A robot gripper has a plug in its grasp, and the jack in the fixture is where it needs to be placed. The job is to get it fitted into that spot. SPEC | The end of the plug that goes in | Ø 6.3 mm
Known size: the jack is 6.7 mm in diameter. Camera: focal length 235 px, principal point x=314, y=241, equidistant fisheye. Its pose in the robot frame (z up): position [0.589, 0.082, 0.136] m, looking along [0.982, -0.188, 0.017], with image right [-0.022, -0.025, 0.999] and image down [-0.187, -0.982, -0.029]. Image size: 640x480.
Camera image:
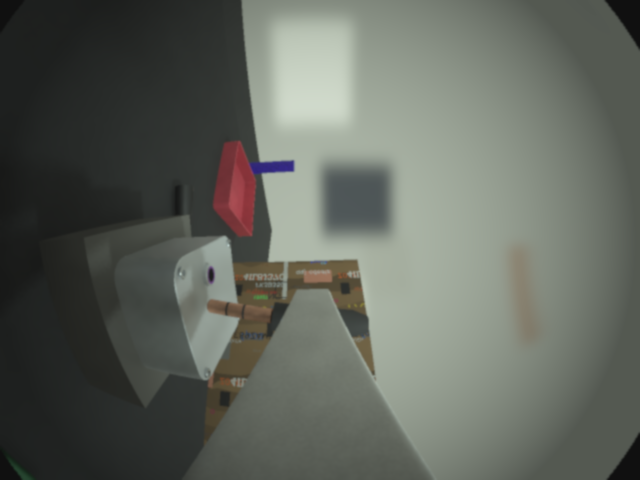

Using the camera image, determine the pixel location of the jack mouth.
x=211, y=275

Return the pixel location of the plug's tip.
x=208, y=305

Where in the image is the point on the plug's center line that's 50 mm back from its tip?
x=319, y=321

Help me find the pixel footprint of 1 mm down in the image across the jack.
2.1

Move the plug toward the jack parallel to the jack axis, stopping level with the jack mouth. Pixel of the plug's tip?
x=205, y=305

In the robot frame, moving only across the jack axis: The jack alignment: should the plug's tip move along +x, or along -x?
+x

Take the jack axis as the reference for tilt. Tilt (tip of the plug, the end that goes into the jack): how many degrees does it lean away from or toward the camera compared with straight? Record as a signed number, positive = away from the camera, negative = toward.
-4°

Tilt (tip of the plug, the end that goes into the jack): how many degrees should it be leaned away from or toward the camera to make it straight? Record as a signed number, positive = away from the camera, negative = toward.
4°

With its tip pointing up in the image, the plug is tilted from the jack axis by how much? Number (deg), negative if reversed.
+8

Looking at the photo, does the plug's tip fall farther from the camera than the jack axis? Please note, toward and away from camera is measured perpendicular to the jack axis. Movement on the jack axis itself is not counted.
No

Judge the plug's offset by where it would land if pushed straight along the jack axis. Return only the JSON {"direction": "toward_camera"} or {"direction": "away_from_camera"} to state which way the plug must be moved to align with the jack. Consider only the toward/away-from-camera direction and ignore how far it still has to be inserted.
{"direction": "away_from_camera"}

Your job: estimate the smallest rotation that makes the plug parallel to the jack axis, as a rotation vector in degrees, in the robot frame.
[-9, -1, 0]

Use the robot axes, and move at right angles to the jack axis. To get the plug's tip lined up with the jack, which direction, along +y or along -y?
+y
